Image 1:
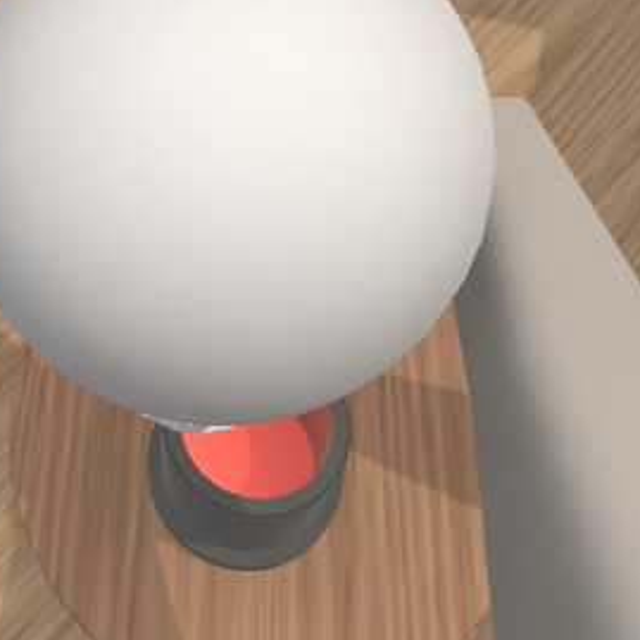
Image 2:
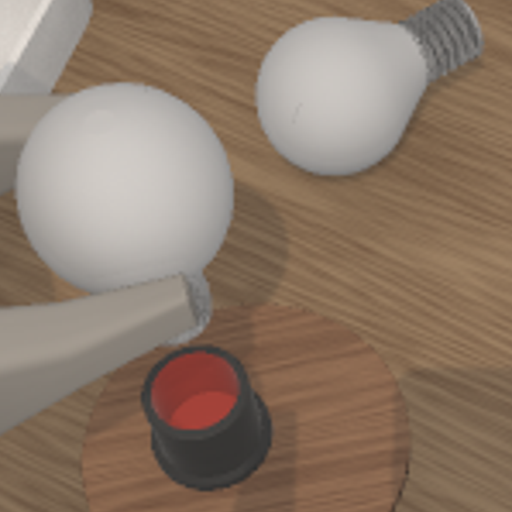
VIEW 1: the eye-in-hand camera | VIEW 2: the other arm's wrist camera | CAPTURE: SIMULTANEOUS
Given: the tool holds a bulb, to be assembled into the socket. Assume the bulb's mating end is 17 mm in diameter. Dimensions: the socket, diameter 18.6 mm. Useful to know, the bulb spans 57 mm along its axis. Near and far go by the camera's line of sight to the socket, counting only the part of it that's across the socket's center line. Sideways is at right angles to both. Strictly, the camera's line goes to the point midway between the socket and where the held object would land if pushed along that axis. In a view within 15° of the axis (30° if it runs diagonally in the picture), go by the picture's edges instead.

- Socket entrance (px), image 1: (256, 420)
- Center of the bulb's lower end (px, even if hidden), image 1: (197, 359)
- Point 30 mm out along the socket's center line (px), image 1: (284, 317)
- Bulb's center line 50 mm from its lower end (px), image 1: (227, 53)
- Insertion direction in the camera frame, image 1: [0.00, 0.55, 0.84]
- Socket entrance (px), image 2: (194, 390)
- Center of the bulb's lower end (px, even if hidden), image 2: (172, 312)
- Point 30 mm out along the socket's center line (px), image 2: (164, 313)
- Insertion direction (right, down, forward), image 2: [0.07, 0.49, 0.87]
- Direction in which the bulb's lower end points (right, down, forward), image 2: [0.07, 0.49, 0.87]
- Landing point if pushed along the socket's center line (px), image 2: (190, 359)
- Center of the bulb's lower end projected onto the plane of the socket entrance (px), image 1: (191, 416)

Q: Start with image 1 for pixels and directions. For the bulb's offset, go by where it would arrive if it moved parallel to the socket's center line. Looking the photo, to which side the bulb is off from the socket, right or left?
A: Left

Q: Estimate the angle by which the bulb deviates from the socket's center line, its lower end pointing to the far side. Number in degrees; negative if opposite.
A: 0
